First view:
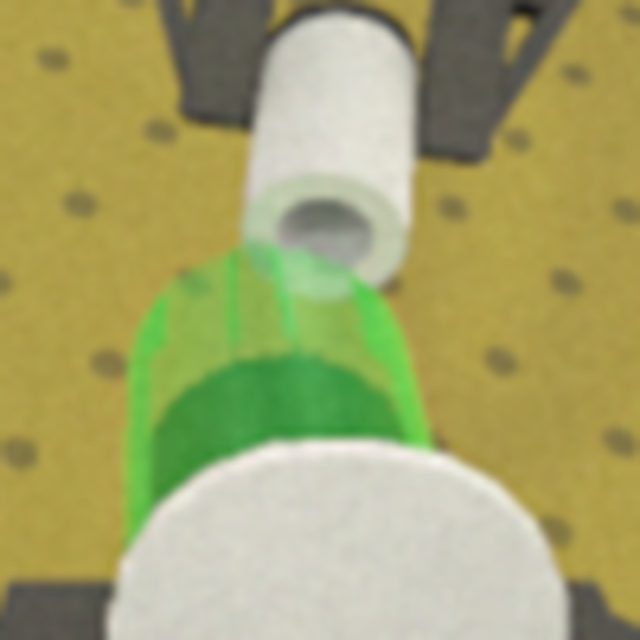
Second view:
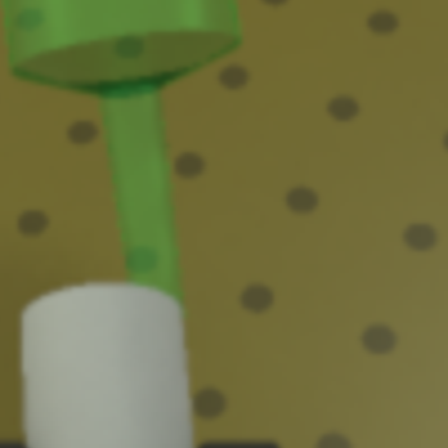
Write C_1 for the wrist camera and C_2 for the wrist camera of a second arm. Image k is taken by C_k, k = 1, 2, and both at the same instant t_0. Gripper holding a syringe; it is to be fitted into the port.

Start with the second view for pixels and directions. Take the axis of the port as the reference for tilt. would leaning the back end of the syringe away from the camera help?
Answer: yes
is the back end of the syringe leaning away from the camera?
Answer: no
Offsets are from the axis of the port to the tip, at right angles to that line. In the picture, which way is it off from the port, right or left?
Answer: right
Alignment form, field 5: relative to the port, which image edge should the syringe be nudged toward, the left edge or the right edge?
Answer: Left edge
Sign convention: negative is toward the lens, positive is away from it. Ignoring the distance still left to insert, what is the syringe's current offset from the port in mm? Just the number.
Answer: 4
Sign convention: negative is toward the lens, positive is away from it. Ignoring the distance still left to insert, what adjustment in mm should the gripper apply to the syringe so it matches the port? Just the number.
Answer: -4
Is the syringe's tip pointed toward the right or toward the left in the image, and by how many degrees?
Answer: Toward the right, 3°
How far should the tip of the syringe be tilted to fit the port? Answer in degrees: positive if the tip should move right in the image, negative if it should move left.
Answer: -3°
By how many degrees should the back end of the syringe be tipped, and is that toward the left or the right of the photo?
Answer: 3°, toward the right.
